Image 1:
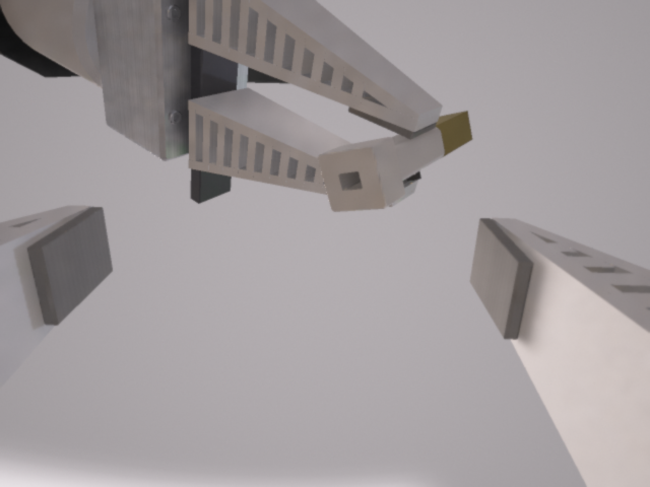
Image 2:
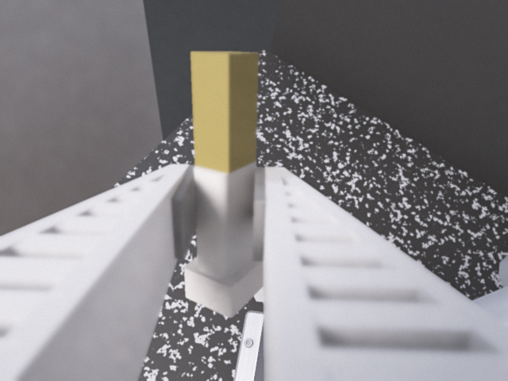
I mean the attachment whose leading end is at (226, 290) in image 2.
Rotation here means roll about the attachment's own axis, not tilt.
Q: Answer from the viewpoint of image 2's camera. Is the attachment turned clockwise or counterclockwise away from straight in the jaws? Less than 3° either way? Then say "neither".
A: clockwise
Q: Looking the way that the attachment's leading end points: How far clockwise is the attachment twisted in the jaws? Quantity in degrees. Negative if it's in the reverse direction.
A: 31.1
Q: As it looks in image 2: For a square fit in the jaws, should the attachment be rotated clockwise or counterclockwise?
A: counterclockwise
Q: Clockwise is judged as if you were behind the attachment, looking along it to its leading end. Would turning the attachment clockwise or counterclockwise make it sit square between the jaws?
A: counterclockwise
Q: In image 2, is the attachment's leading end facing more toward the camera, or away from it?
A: away
